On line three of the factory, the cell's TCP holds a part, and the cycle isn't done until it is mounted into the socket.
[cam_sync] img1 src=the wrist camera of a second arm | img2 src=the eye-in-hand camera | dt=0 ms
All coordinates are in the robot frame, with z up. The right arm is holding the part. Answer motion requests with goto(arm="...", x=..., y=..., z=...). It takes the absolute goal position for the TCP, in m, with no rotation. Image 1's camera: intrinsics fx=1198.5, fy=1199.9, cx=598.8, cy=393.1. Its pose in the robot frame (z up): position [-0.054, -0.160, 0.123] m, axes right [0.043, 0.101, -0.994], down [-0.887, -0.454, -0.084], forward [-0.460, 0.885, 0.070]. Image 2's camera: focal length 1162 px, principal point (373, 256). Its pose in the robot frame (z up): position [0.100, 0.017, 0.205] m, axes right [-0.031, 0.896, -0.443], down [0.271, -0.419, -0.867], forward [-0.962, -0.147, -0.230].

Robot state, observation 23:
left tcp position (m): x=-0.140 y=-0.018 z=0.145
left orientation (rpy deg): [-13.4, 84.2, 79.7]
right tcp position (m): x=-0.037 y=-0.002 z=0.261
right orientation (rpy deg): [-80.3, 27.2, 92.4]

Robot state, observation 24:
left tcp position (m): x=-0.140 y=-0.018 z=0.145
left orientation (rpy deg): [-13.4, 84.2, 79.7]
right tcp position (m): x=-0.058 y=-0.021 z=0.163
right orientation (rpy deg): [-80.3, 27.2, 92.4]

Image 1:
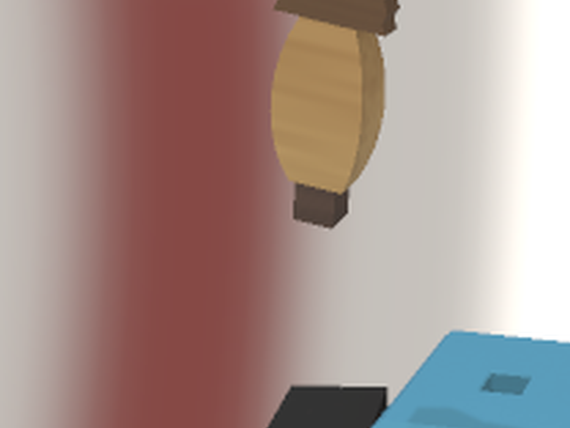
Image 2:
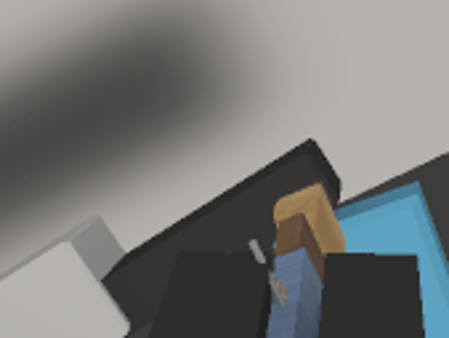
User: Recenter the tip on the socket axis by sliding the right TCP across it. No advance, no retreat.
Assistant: goto(arm="right", x=-0.057, y=-0.024, z=0.139)

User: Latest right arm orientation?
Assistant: [-80.3, 27.2, 92.4]
